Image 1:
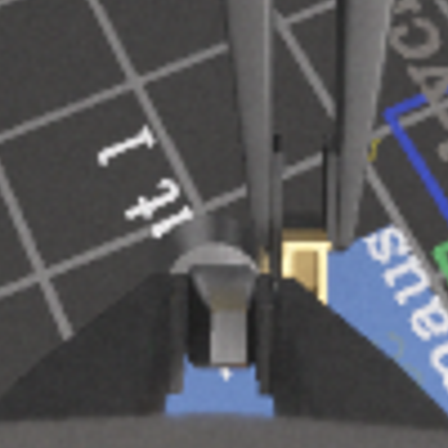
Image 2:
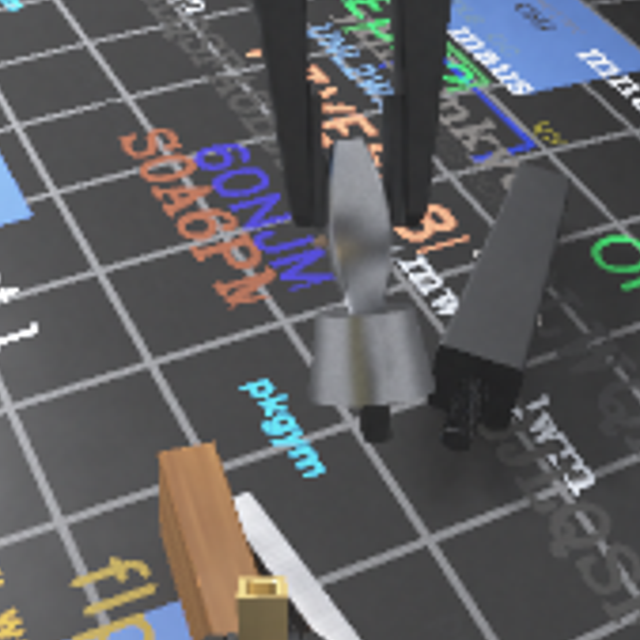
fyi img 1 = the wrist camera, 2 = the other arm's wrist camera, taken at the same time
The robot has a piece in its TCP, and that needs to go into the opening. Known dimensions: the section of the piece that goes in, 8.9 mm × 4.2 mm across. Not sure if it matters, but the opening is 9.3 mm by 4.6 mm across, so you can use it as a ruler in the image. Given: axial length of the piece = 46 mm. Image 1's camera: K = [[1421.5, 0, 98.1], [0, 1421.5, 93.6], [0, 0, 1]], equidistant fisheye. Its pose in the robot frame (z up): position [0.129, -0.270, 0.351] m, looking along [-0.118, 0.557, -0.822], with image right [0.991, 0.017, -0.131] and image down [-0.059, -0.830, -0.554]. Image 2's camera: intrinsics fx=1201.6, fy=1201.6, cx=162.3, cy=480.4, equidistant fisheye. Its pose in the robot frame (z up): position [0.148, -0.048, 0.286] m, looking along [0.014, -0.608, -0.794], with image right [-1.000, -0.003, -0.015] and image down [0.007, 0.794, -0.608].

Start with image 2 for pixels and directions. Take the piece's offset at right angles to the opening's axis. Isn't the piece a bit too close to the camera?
Yes
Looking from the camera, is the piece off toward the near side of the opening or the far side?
Near side
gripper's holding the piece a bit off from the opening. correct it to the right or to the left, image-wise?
to the left
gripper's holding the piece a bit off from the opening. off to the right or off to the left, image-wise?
to the right
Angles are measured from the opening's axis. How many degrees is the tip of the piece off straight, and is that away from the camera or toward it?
4.3°, away from the camera
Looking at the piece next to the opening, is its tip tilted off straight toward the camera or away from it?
Its tip is tilted off away from the camera.
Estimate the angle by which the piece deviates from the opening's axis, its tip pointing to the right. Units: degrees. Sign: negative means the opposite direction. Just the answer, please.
4.7
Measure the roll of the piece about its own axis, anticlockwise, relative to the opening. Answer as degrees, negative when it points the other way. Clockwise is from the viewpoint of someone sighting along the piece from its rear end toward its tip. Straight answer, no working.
-0.6
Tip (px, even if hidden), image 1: (205,269)
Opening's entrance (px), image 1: (305,275)
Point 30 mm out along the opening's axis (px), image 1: (314,326)
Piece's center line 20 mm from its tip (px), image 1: (214,296)
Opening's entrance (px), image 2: (262,586)
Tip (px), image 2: (375,436)
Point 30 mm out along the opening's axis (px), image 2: (260,406)
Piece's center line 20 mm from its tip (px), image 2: (364,308)
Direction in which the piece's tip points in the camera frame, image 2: [0.12, 0.96, 0.24]
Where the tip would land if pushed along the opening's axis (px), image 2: (374,598)
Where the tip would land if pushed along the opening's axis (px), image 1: (207,231)
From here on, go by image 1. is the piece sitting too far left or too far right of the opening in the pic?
too far left
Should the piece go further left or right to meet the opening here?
right
